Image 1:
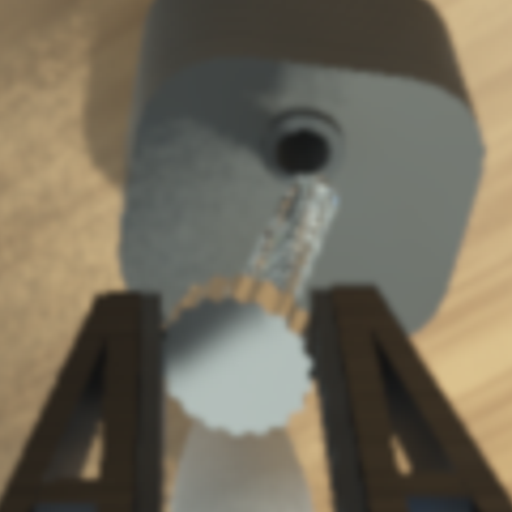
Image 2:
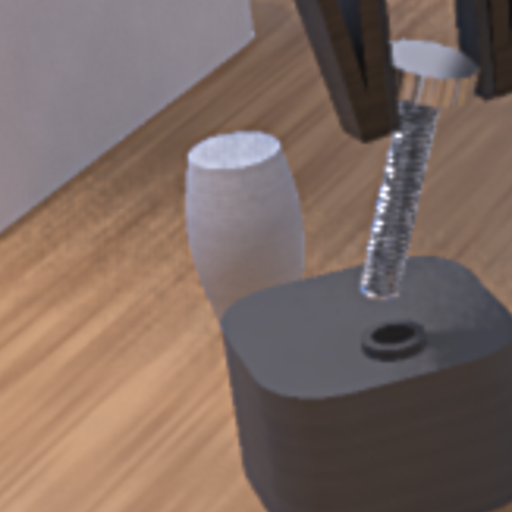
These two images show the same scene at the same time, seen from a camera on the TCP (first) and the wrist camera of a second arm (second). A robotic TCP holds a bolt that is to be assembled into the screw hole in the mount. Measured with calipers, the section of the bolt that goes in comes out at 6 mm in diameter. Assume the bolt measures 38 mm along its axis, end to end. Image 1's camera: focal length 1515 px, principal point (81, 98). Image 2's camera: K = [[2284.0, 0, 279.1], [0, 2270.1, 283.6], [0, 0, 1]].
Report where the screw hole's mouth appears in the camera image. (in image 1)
(303, 153)
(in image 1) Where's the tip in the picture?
(311, 197)
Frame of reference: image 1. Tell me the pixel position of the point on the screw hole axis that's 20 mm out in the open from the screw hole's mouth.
(315, 253)
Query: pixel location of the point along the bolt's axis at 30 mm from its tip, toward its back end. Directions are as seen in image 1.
(252, 326)
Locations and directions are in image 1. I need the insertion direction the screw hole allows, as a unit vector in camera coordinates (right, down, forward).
[0.06, -0.50, 0.87]
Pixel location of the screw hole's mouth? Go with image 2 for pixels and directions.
(392, 334)
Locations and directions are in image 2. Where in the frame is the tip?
(379, 291)
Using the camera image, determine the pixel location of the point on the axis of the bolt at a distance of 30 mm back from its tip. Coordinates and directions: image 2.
(418, 108)
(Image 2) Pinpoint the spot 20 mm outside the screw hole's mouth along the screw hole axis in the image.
(378, 213)
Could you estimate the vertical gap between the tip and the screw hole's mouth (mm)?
6.8 mm
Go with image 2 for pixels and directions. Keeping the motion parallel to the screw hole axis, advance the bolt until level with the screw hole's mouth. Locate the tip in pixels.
(383, 331)
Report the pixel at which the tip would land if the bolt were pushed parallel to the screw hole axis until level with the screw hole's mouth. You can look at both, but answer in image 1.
(307, 165)
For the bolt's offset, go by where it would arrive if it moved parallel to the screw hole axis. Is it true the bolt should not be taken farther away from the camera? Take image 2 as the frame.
Yes
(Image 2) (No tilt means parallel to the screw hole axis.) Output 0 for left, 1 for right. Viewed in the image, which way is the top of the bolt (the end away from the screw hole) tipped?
1
